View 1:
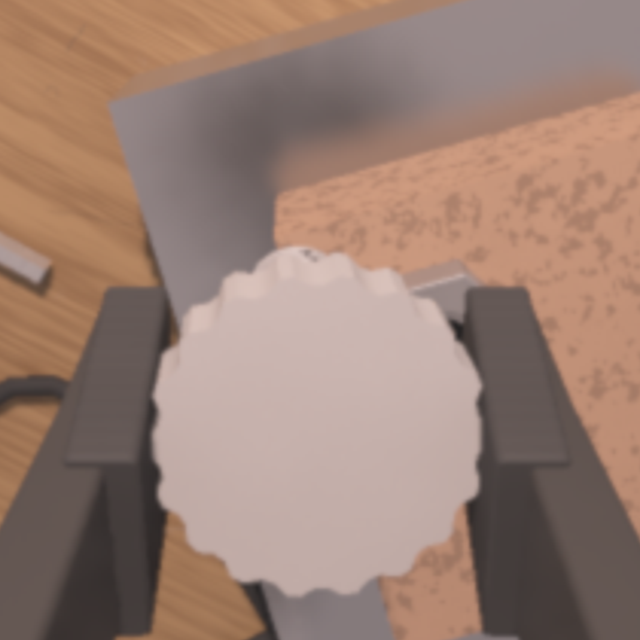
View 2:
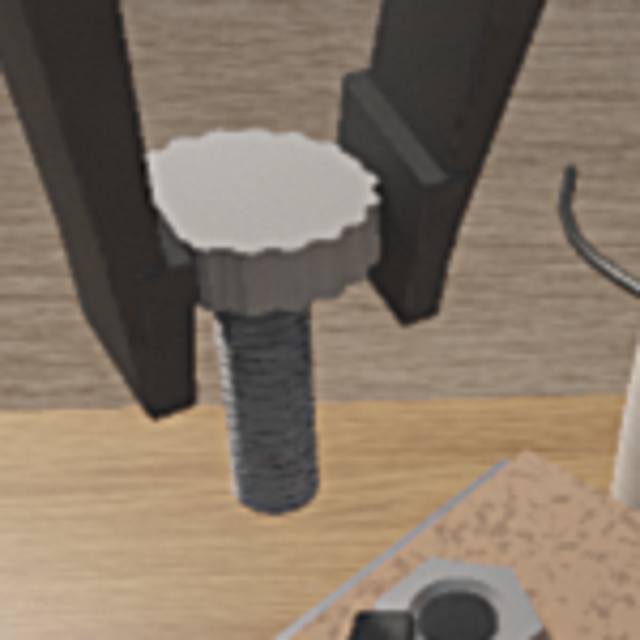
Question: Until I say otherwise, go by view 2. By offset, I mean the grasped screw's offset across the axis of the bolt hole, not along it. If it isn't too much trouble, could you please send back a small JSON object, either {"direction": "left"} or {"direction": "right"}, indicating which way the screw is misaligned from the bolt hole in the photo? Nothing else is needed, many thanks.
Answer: {"direction": "left"}

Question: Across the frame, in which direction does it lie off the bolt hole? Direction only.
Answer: left

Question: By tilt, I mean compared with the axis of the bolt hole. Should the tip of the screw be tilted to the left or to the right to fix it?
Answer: The tip should be tilted to the right.

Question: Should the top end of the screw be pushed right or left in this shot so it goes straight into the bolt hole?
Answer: Left.

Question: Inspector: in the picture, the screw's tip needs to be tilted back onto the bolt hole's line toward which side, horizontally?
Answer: Right

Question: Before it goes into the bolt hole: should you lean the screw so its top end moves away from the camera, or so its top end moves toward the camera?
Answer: toward

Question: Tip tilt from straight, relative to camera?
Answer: 1.5° toward the camera.

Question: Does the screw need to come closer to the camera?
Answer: Yes.
